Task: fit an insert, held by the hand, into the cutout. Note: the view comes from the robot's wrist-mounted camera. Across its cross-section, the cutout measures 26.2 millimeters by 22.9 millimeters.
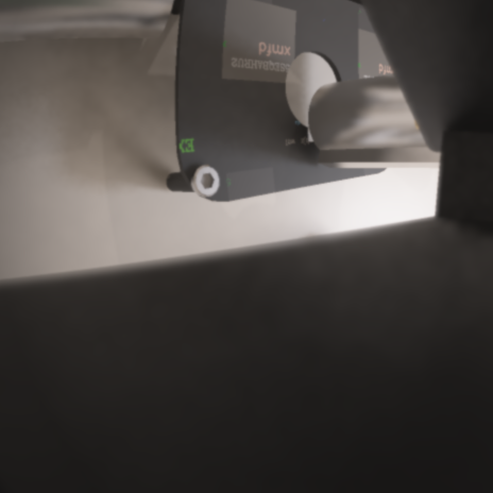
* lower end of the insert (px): [332, 119]
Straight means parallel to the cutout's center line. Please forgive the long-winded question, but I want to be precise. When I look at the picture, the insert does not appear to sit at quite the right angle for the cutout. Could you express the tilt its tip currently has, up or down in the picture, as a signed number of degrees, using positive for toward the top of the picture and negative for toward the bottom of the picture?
+3°
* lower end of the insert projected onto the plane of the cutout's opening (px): [326, 120]
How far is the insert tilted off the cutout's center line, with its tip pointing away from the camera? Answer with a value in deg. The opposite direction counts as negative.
-4
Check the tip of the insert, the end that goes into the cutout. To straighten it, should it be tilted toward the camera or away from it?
Away from it
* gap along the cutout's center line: 2.8 mm
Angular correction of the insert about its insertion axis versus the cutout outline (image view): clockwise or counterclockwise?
counterclockwise
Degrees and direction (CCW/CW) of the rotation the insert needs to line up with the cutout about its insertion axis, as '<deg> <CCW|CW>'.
19 CCW
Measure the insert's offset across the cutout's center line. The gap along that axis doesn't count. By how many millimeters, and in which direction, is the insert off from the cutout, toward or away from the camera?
2.0 mm away from the camera
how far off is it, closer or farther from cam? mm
farther, 2.0 mm
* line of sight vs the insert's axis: 49°
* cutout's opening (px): [316, 89]
